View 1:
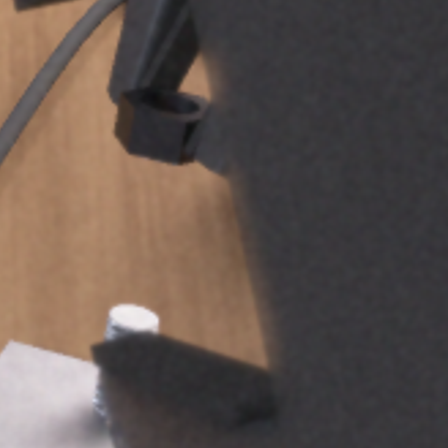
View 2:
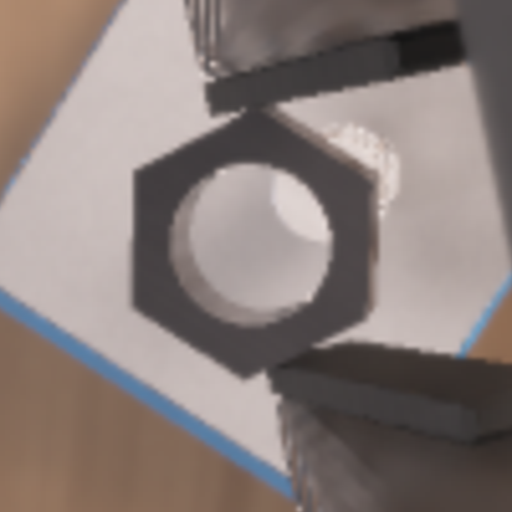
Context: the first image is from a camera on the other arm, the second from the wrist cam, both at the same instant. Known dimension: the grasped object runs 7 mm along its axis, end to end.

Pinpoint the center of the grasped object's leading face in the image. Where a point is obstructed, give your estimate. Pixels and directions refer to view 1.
[162, 147]
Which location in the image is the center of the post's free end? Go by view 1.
[134, 316]
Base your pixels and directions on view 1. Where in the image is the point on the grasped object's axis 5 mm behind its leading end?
[168, 115]
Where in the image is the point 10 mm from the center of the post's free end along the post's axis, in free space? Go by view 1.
[145, 257]
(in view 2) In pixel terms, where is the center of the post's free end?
[327, 190]
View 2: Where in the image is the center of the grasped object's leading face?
[265, 233]
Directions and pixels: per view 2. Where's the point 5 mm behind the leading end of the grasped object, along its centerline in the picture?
[254, 242]
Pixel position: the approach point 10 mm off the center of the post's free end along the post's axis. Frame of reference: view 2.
[313, 200]
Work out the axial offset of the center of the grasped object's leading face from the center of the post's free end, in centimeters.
2.81 cm
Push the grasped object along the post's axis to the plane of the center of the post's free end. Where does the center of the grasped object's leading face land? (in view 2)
[315, 198]
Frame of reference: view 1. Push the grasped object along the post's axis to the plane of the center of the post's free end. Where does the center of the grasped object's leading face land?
[130, 318]
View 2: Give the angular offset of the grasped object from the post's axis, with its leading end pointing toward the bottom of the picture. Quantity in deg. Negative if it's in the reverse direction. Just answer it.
0.0
